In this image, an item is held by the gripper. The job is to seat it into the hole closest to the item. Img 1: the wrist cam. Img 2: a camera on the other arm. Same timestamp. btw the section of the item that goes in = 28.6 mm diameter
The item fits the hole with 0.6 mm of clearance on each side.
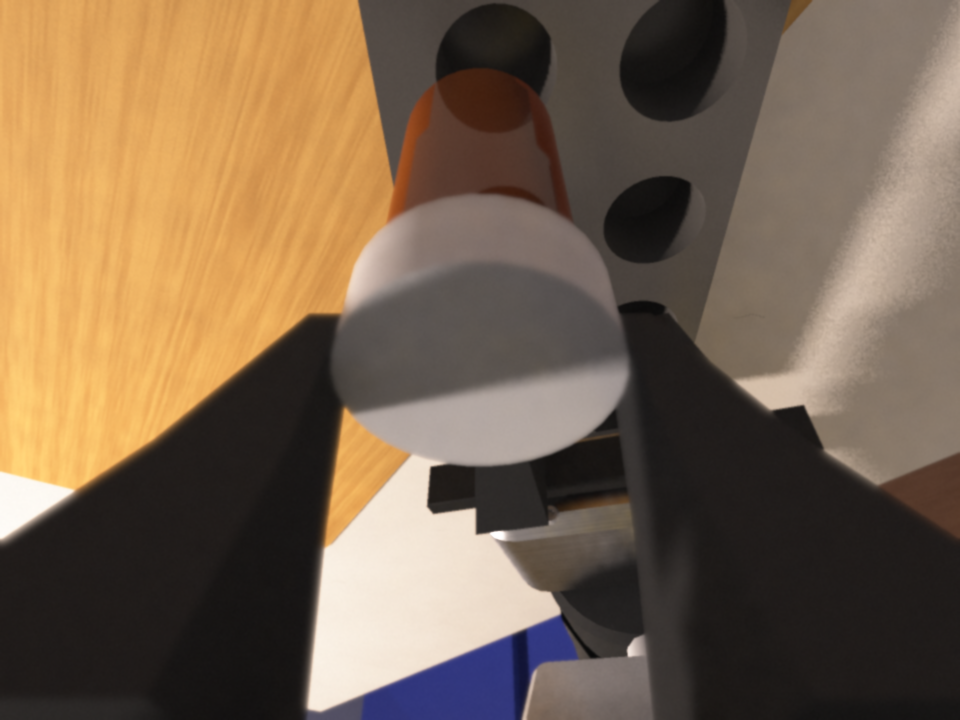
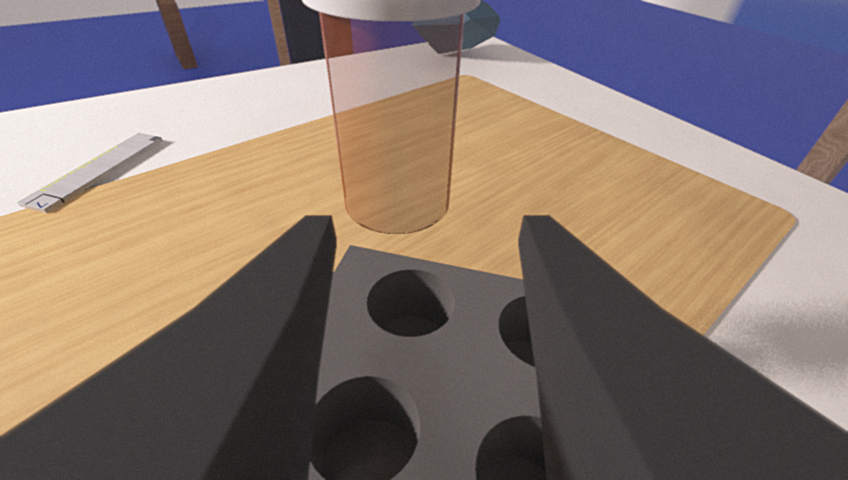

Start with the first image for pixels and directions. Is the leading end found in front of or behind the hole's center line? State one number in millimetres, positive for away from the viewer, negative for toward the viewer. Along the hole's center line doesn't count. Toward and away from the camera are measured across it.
0
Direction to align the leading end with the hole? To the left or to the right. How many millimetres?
Right, 4 mm
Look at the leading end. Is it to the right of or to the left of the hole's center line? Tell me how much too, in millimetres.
Left, 4 mm
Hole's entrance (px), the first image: (496, 73)
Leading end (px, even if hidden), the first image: (479, 144)
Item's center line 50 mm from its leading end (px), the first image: (479, 312)
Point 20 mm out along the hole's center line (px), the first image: (497, 105)
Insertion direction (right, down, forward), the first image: [0.00, -0.71, 0.70]
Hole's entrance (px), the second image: (410, 300)
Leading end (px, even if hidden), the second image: (397, 203)
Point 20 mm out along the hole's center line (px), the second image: (410, 258)
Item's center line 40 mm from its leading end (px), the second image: (393, 50)
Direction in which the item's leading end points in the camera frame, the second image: [-0.03, 0.73, 0.68]
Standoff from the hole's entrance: 40 mm
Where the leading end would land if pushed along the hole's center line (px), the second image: (399, 297)
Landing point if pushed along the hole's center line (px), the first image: (479, 72)
